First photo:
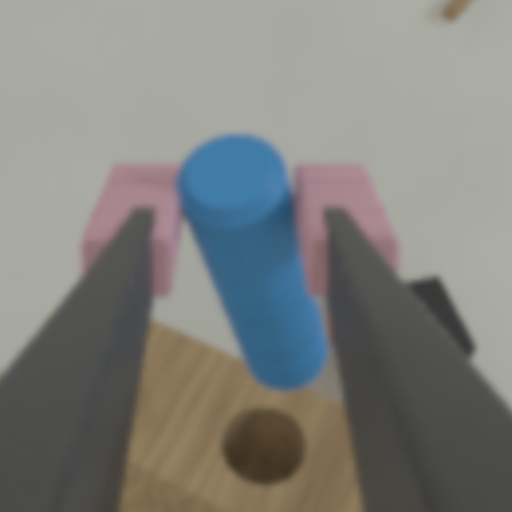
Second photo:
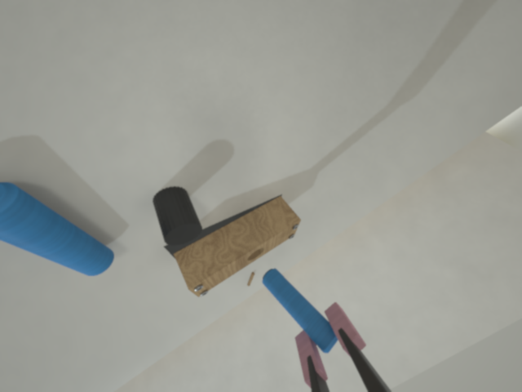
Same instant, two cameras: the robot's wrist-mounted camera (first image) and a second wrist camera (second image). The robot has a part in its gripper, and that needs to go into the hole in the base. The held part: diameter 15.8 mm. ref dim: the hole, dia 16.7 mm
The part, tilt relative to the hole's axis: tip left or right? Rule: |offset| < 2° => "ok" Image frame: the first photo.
Right
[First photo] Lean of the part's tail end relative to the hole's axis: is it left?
Yes
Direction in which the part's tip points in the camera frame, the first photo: [0.17, 0.57, 0.81]
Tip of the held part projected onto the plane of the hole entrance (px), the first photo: (280, 401)
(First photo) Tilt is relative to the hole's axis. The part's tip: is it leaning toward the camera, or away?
away
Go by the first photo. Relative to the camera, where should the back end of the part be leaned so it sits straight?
Away from the camera
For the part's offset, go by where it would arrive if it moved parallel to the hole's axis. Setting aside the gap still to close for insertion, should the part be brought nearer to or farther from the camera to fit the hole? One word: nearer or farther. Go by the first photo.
nearer
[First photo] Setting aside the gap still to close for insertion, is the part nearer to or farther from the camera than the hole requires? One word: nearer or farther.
farther
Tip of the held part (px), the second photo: (268, 274)
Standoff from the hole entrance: 17 mm
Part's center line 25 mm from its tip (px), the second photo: (290, 298)
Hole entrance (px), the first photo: (264, 444)
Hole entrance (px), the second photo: (256, 254)
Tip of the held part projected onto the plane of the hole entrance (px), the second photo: (257, 257)
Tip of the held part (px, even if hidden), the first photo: (287, 355)
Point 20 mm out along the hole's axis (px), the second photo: (270, 275)
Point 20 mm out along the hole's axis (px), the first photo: (271, 389)
